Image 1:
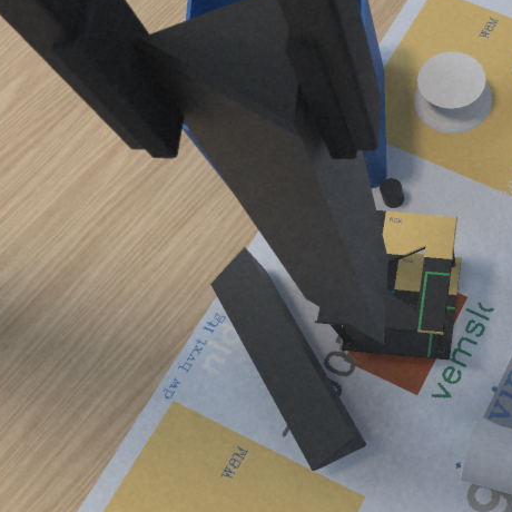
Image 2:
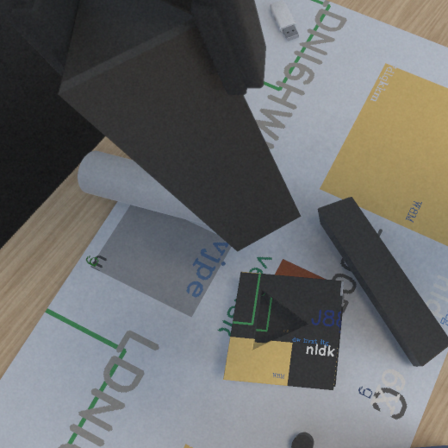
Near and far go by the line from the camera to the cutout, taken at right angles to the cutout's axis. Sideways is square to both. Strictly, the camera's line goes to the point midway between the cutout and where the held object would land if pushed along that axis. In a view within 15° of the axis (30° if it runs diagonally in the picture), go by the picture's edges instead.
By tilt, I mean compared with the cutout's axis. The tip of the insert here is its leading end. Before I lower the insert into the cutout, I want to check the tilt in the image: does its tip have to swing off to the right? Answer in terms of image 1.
Yes

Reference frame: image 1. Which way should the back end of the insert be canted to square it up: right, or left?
It should be canted left.

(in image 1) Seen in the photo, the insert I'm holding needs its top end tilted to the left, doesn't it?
Yes

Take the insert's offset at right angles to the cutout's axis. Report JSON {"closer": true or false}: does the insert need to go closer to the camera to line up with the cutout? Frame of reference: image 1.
{"closer": false}

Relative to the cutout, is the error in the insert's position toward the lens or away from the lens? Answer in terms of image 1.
Toward the lens

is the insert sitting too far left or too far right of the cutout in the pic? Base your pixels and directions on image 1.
too far left

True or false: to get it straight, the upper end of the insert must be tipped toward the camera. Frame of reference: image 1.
False

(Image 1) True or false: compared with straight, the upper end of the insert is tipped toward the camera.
True

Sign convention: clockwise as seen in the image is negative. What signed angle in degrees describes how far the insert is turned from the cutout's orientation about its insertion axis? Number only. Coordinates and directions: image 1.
5

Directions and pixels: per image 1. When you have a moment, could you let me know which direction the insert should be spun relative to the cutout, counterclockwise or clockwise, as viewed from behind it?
Clockwise

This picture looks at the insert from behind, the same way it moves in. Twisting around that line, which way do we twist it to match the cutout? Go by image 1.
Clockwise.
